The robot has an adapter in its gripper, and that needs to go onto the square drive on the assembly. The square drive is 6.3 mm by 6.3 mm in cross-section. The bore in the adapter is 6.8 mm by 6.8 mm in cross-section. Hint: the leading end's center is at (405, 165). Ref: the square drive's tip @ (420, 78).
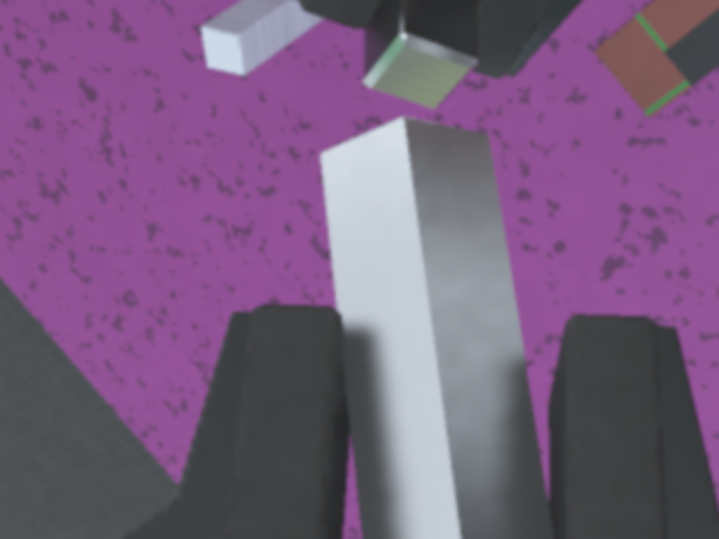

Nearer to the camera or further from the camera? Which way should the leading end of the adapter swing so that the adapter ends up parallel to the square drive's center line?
Further
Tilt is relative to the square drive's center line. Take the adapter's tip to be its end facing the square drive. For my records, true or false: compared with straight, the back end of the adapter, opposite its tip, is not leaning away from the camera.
False
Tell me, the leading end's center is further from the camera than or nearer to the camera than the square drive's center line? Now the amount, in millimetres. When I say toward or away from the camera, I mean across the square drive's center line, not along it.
0.6 mm nearer
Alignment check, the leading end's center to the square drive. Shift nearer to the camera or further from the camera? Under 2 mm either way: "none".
none
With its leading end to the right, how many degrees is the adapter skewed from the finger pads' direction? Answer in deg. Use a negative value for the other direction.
-9.3
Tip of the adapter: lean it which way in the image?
Right
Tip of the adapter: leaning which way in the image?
Left
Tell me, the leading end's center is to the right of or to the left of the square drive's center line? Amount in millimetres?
1.1 mm left
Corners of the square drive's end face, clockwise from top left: (404, 44), (471, 68), (434, 109), (370, 88)
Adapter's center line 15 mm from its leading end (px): (432, 368)
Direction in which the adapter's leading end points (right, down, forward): [-0.12, -0.93, 0.34]
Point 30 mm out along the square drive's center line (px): (422, 473)
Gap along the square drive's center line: 7.8 mm
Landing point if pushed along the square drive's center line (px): (405, 73)
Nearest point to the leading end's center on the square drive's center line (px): (420, 169)
